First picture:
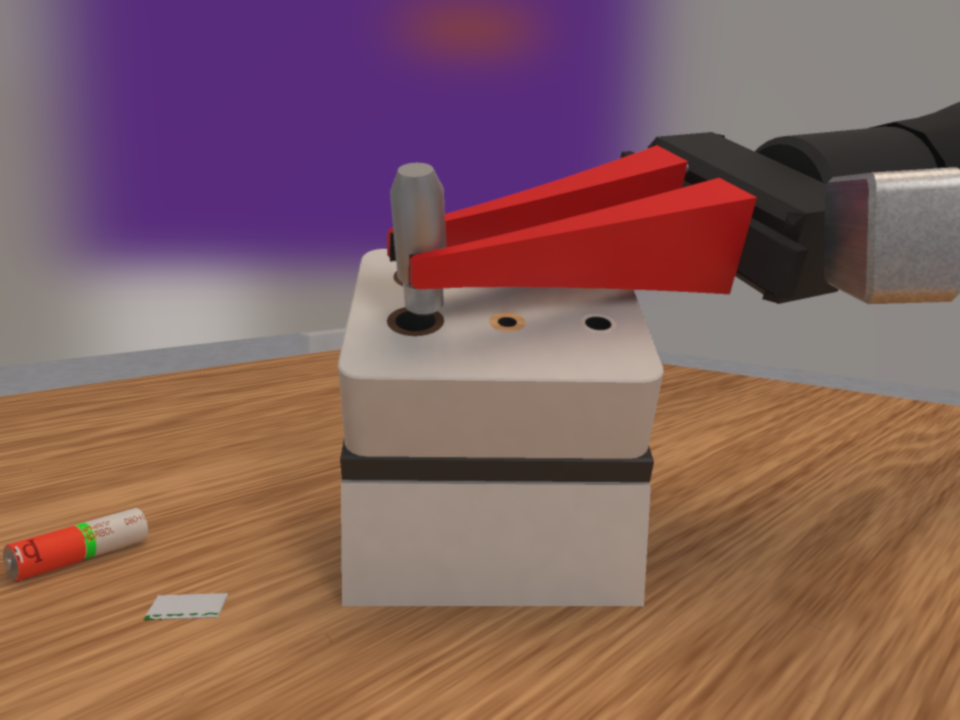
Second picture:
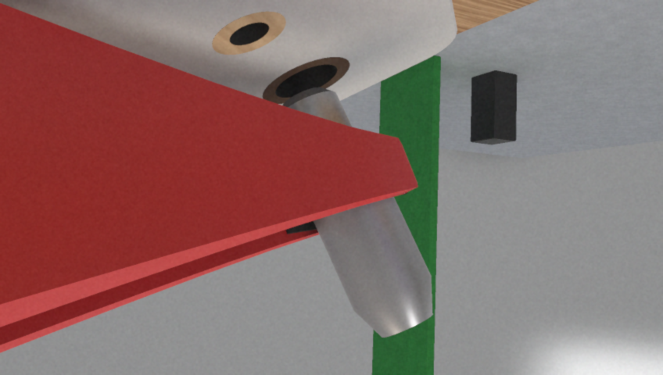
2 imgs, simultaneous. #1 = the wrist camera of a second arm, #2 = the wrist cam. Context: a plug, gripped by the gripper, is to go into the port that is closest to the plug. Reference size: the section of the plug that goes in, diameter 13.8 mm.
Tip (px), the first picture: (424, 308)
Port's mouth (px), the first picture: (415, 320)
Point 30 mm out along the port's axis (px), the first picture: (414, 243)
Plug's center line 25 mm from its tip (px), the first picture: (420, 244)
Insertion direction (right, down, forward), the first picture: [-0.03, 0.83, 0.56]
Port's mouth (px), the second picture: (306, 81)
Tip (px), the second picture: (302, 98)
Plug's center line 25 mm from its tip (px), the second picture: (352, 205)
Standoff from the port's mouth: 4 mm
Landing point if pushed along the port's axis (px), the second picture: (295, 81)
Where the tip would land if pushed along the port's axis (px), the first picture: (424, 318)
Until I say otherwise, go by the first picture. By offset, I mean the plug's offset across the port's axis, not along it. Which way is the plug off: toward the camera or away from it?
Away from the camera, 1 mm.
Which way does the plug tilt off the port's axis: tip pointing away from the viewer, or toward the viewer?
Away
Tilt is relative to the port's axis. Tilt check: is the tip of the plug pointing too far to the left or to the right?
right
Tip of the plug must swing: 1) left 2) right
1
